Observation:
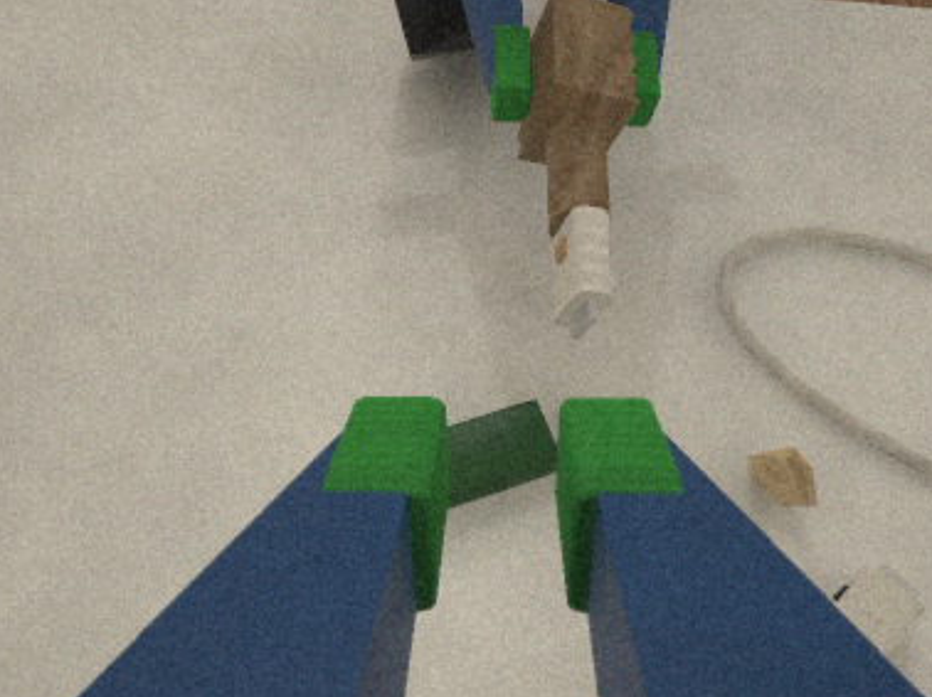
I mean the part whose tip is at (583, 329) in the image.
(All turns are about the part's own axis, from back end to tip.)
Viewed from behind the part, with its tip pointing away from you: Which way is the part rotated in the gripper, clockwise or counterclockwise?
counterclockwise
